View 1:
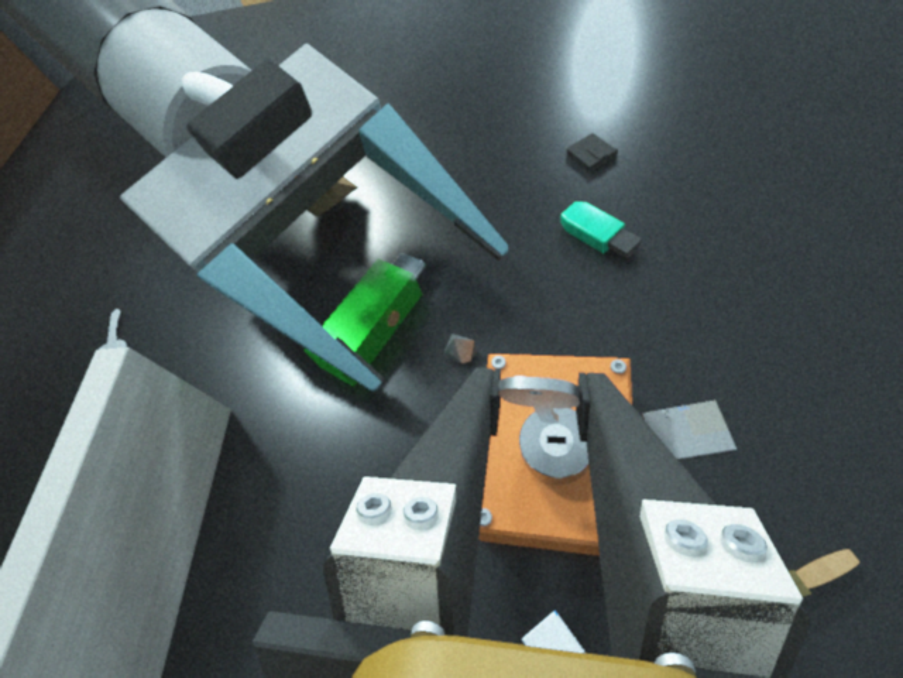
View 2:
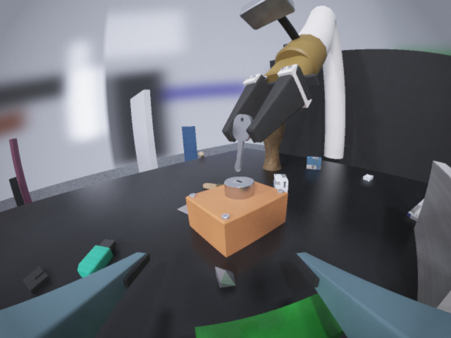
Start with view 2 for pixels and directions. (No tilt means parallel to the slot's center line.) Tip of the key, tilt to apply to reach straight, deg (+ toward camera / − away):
-2.1°
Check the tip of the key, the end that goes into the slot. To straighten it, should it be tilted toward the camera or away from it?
Away from it
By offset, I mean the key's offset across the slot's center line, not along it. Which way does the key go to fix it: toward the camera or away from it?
Away from the camera, 4.2 mm.
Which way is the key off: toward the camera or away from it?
Toward the camera, 4.2 mm.
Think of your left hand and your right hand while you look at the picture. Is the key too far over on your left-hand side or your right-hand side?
It's too far over on the left-hand side.
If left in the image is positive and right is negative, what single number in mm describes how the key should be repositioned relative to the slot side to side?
-1.6 mm
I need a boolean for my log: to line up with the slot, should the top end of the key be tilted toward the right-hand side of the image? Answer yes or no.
no
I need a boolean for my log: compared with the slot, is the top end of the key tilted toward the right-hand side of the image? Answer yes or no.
yes
